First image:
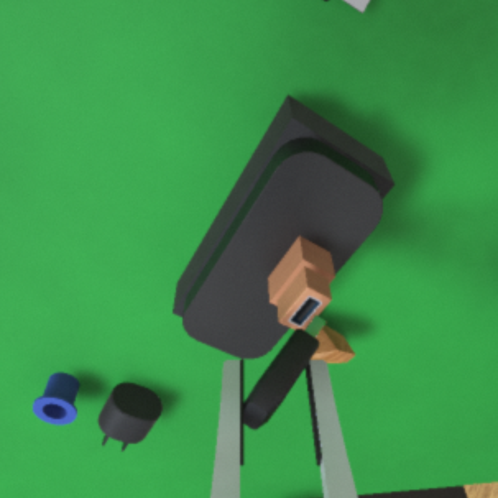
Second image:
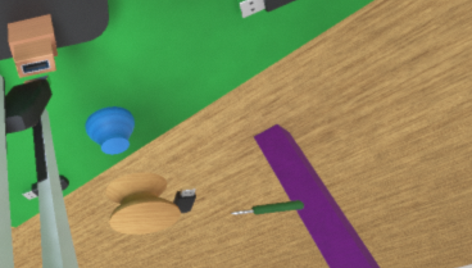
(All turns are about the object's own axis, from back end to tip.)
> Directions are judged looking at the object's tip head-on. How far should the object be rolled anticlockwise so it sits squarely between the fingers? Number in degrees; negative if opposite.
-20
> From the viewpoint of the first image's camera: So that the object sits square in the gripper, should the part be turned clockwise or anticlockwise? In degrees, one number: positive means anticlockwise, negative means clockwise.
20
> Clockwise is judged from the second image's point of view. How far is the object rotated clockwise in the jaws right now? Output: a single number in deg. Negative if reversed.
20
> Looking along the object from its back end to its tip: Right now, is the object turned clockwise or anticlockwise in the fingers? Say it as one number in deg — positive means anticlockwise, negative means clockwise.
-20
